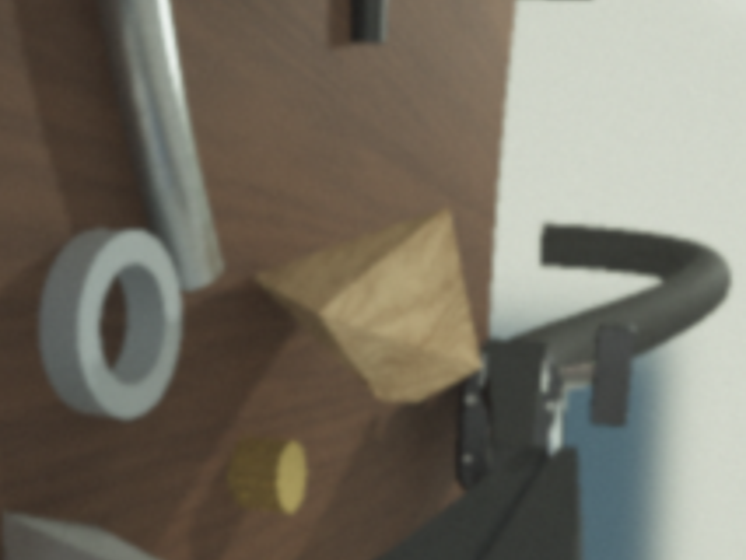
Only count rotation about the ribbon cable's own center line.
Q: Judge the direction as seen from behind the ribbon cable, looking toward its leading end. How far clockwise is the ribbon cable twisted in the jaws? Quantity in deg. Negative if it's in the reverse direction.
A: 4
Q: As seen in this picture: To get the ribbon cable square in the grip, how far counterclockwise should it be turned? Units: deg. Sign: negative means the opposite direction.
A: 4
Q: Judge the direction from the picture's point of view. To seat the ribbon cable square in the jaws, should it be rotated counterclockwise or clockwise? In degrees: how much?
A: Counterclockwise, 4 degrees
